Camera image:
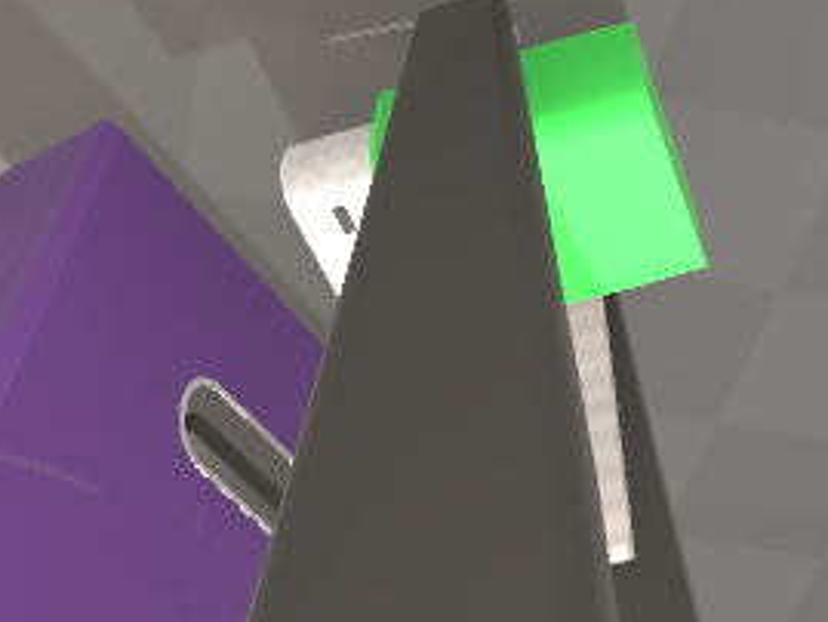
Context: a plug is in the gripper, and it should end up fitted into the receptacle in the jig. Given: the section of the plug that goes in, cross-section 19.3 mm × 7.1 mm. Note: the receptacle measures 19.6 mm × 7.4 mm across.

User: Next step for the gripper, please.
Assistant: Swing the plug's back end 8 degrees up in the image and 8 degrees toward the camera, pivoting on its tip. Shift the plug 15.9 mm down in the image and 1.5 mm toward the camera. Then slide it straight in.
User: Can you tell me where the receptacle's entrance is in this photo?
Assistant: (255, 469)
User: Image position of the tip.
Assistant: (324, 239)
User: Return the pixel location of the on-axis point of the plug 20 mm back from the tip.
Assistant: (535, 180)
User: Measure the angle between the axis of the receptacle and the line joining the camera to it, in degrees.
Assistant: 56
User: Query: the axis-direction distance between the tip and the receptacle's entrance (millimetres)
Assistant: 13.6
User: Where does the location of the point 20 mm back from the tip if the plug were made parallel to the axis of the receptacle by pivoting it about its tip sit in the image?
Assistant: (516, 149)
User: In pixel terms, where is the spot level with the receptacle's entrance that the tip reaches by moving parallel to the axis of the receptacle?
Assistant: (204, 295)
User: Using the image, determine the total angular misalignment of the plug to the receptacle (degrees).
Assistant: 12
